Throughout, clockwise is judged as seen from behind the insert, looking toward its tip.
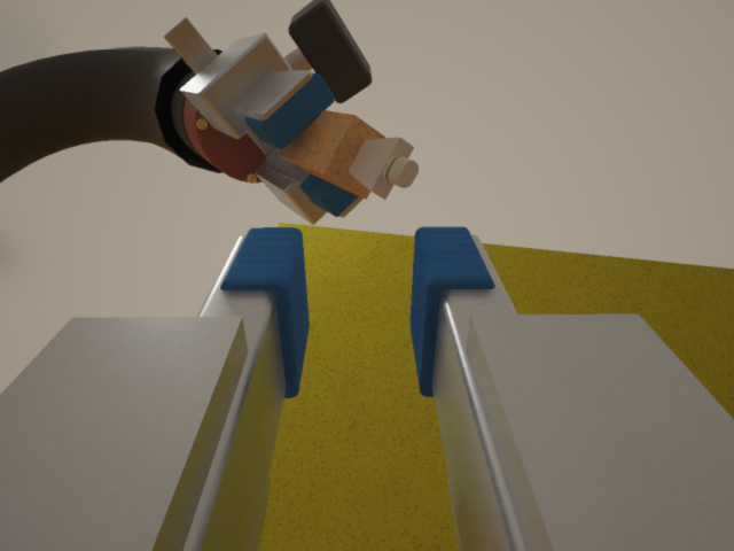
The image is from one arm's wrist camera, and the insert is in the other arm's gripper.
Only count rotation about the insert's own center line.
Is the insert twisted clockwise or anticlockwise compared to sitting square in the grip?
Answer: Clockwise
